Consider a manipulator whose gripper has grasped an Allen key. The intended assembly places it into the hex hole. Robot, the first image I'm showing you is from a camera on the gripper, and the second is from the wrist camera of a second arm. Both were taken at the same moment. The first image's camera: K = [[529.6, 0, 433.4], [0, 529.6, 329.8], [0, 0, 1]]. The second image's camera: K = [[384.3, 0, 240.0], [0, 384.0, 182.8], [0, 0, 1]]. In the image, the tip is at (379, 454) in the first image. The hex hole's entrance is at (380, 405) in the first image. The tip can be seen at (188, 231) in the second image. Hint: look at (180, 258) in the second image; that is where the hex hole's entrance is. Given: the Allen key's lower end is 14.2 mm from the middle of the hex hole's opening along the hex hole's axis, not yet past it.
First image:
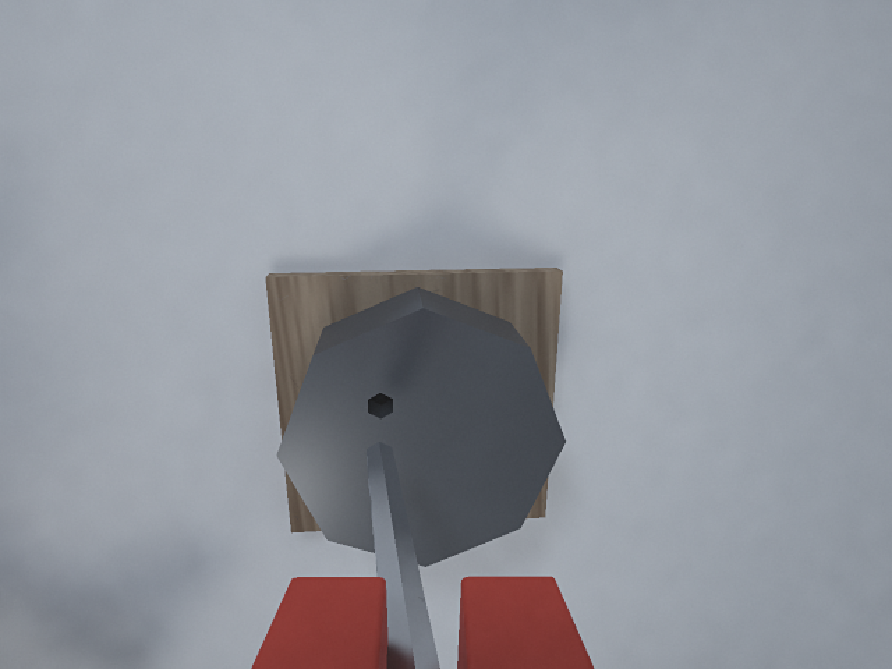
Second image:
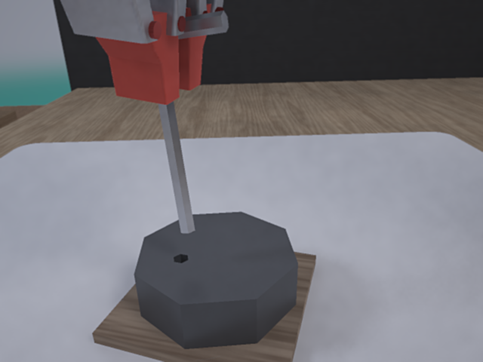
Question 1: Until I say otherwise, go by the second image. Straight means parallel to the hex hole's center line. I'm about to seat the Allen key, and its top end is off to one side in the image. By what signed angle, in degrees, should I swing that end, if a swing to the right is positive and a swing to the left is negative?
4°
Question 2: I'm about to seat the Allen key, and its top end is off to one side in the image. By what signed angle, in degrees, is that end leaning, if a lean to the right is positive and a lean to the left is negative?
-4°
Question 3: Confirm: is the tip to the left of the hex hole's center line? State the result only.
No
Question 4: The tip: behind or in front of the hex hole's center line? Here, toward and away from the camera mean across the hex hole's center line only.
In front
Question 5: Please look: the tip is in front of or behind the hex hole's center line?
In front
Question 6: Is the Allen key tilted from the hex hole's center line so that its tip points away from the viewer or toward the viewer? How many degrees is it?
Toward, 7 deg
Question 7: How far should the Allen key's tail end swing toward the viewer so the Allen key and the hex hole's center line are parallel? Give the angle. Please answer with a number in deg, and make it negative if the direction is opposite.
7
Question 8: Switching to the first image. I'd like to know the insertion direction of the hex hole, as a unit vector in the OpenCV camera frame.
[-0.09, -0.30, 0.95]
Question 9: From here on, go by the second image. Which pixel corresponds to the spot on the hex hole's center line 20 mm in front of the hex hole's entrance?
(176, 216)
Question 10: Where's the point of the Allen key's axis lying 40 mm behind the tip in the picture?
(170, 131)
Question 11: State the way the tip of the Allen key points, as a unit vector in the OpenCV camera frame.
[0.11, 0.95, 0.31]
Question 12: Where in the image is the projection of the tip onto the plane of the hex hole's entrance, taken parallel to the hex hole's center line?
(190, 260)
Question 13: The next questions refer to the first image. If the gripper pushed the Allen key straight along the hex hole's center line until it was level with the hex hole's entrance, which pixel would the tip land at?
(380, 423)
